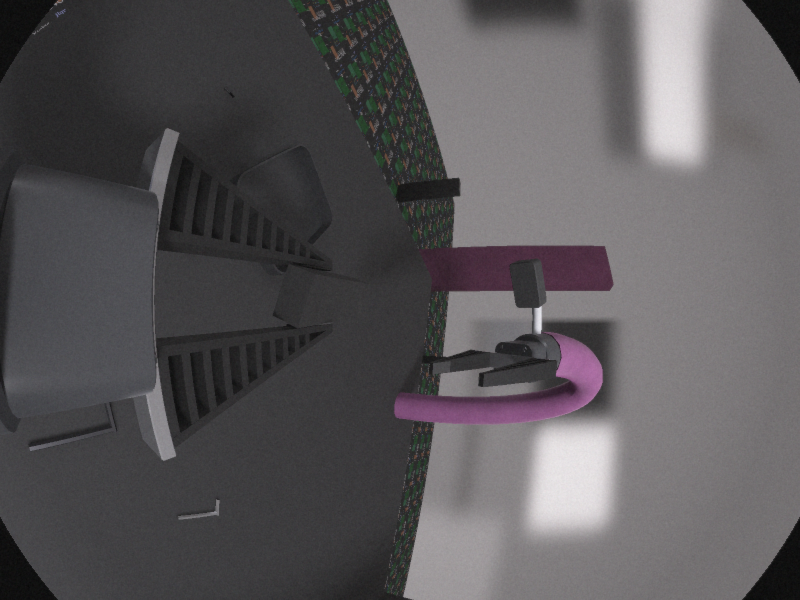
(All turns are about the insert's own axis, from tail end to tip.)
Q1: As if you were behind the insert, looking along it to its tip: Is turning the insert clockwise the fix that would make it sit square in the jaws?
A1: No
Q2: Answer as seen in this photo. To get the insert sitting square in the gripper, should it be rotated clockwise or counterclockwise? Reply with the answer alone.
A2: Counterclockwise
